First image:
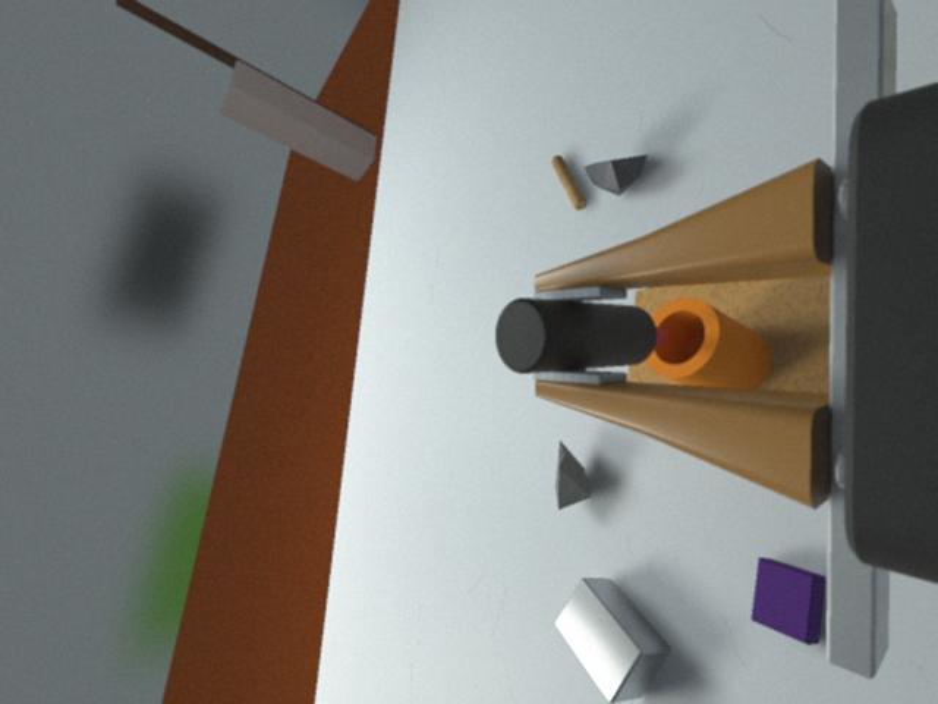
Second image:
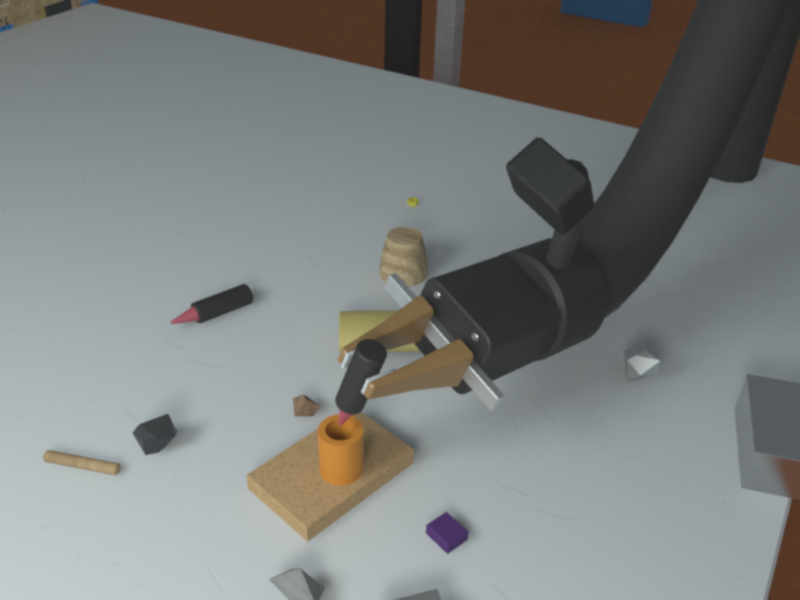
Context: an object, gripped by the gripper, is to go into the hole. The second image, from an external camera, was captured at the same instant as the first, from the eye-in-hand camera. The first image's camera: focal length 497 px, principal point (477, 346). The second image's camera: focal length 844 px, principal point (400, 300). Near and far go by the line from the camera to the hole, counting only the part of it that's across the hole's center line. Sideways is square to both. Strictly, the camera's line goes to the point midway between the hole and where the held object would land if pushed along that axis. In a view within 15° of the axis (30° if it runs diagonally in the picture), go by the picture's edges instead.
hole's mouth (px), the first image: (678, 337)
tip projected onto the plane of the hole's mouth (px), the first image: (675, 340)
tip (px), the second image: (340, 423)
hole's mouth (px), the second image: (340, 429)
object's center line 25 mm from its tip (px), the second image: (352, 396)
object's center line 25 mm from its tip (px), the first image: (619, 335)
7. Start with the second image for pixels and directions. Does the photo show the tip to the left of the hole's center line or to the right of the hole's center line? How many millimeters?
0.1 mm right
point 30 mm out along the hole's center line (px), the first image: (616, 307)
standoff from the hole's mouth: 5.7 mm
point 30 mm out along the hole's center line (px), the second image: (339, 390)
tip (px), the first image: (665, 335)
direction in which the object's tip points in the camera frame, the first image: [0.75, -0.02, 0.67]
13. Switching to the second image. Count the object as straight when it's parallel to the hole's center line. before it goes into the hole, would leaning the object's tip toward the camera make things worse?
no
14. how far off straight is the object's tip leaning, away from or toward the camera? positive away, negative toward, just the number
+9.6°
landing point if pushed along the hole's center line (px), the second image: (340, 431)
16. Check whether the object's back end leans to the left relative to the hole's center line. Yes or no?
no
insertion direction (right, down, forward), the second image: [-0.03, 0.81, 0.58]
